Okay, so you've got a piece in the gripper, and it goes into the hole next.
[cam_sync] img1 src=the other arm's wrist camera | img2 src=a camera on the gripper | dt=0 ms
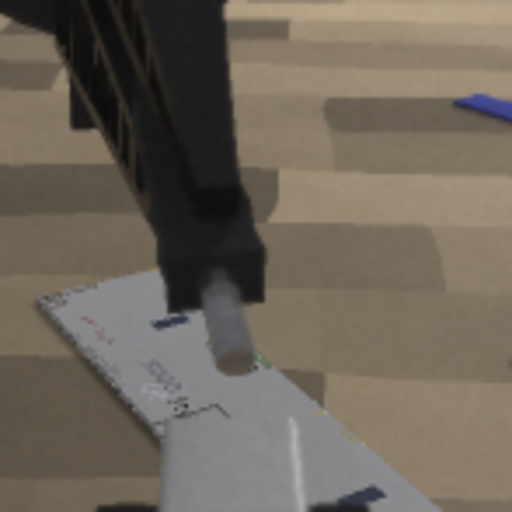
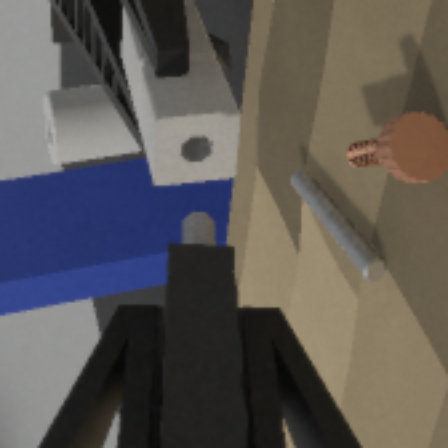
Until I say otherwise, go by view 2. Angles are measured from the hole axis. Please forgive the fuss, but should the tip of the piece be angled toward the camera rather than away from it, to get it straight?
Yes
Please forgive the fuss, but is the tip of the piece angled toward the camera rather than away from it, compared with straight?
No
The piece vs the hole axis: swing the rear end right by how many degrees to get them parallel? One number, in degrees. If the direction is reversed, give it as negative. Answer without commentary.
9
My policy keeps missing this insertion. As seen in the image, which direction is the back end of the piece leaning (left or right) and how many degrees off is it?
Left, 9 degrees
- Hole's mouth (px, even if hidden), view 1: (230, 475)
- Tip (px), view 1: (236, 362)
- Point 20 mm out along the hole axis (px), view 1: (227, 343)
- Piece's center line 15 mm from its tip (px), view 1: (209, 256)
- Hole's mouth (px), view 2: (196, 149)
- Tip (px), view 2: (198, 225)
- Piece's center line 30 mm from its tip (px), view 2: (200, 424)
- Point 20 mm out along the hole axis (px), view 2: (234, 263)
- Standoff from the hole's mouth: 12.8 mm
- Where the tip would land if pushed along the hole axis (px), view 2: (177, 155)
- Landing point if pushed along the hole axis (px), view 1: (239, 449)
